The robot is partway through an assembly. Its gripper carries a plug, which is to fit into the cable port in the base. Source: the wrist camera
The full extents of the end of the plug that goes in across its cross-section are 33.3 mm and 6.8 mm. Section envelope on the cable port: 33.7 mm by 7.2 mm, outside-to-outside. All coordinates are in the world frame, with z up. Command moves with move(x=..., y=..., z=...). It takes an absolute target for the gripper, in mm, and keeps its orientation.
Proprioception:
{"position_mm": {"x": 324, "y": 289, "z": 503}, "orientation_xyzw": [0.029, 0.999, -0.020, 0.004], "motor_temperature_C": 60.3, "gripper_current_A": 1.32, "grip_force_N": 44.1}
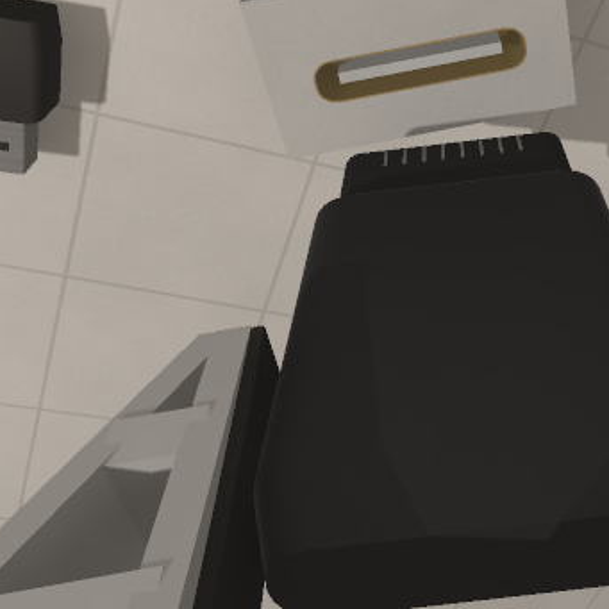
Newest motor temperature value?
60.3 C
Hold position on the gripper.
move(x=324, y=289, z=503)
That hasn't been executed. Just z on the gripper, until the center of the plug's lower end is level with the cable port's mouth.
move(x=324, y=289, z=494)
